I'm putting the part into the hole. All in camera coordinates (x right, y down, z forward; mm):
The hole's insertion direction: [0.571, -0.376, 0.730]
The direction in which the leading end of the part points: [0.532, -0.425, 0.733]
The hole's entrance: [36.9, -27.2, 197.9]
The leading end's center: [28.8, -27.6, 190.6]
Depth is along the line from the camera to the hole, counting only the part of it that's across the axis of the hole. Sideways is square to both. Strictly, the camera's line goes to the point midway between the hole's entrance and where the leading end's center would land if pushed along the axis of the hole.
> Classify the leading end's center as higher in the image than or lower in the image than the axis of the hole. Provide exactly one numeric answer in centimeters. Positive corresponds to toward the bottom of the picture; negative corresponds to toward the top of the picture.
-0.48
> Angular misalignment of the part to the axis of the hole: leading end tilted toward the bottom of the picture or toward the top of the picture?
up
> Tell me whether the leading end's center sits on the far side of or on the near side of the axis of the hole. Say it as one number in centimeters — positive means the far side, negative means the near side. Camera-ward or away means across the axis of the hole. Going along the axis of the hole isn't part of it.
0.00
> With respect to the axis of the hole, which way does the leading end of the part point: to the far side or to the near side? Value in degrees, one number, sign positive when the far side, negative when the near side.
1
